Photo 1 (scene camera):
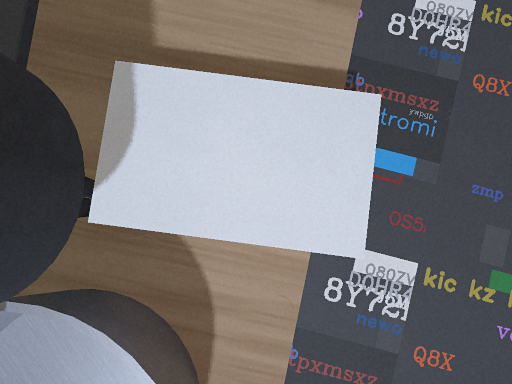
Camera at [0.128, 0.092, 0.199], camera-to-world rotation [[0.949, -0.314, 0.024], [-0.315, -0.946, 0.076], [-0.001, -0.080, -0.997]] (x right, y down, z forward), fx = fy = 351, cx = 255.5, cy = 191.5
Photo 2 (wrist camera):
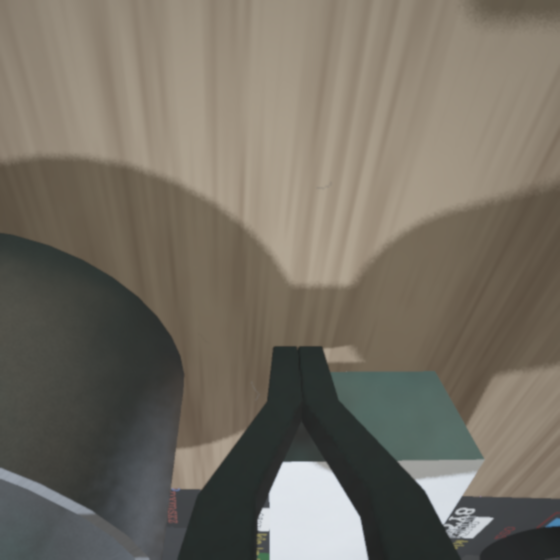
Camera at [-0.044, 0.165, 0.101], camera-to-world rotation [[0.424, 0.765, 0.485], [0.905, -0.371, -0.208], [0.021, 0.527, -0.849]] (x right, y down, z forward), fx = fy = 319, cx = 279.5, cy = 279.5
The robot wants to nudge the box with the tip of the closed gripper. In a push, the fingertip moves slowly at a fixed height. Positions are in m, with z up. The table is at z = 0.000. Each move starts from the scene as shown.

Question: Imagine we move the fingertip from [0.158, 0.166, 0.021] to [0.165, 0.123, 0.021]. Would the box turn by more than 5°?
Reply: Yes

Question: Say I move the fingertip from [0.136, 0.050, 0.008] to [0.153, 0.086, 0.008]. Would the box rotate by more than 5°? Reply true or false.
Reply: true

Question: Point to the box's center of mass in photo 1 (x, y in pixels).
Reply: [238, 164]

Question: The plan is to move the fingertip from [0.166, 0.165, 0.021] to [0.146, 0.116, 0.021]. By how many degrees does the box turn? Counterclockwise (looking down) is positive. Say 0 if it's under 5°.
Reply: -21

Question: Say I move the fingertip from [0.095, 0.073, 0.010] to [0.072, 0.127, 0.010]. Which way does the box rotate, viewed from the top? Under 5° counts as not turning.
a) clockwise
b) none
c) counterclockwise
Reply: a
